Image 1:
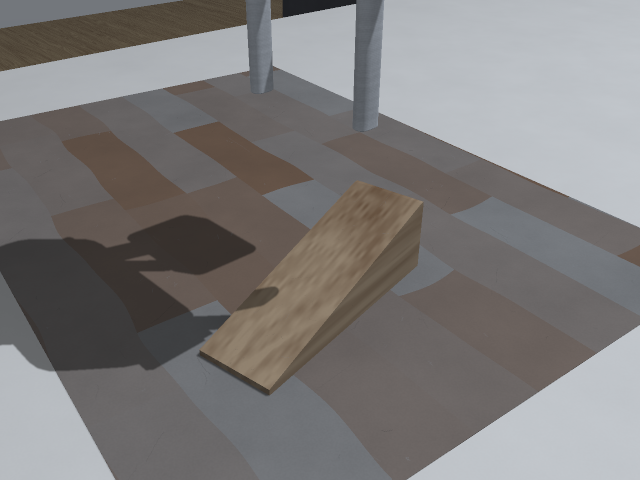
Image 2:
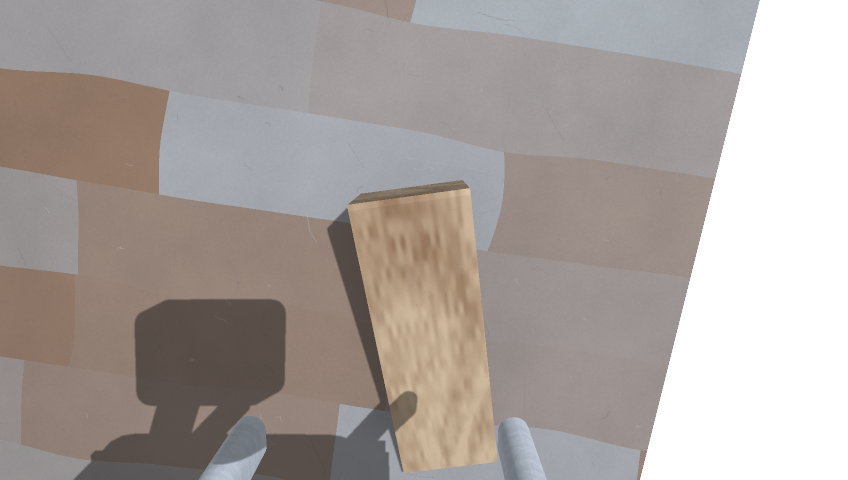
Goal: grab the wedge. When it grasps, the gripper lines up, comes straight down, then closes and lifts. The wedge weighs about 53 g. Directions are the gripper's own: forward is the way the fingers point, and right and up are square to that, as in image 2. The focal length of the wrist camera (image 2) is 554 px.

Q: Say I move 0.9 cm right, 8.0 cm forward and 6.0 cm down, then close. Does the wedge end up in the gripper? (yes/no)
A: no

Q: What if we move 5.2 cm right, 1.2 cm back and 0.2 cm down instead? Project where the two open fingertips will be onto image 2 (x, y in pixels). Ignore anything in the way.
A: (501, 478) and (756, 479)

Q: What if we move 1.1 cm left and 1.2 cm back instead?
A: (198, 466) and (452, 467)
